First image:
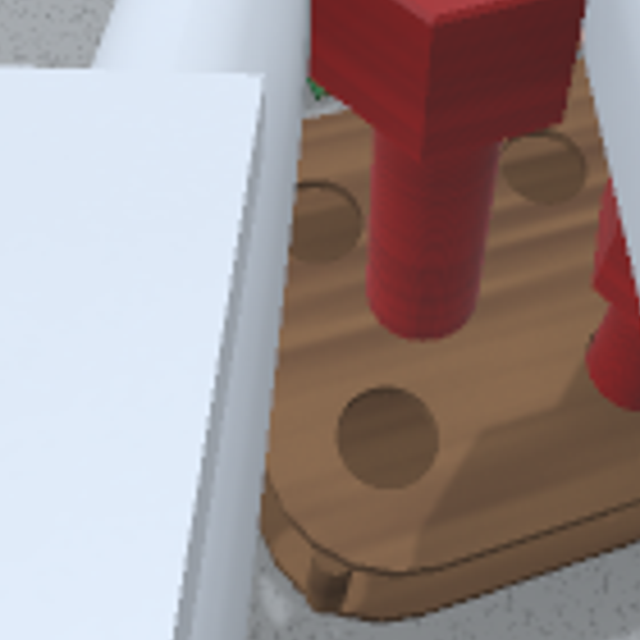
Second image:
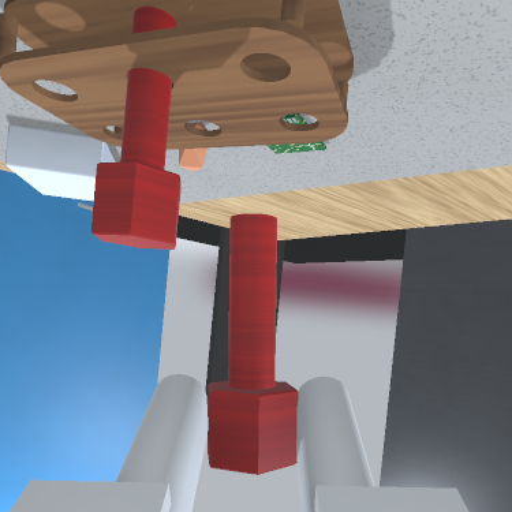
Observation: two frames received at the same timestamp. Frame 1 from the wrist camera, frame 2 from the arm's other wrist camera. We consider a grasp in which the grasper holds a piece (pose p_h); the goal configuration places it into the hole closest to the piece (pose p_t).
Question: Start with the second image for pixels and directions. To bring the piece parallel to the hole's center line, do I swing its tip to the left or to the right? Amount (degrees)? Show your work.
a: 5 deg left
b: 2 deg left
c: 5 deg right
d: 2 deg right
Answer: Tip at (253, 218)
50 mm back along its center line: (251, 421)
If it were straight, that would be at (234, 420)
The difference has a component of 16.7 px to the right
At about 4.02 px/mm, that's 16.7 / 4.02 = 4.2 mm
Its back end leans asin(4.2 / 50) = 5° that way, so its tip points to the left
Answer: c
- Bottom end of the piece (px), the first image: (422, 288)
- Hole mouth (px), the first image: (387, 436)
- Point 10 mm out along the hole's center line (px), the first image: (397, 400)
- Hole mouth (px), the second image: (265, 68)
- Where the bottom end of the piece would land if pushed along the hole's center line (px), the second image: (268, 68)
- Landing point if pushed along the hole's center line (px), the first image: (382, 436)
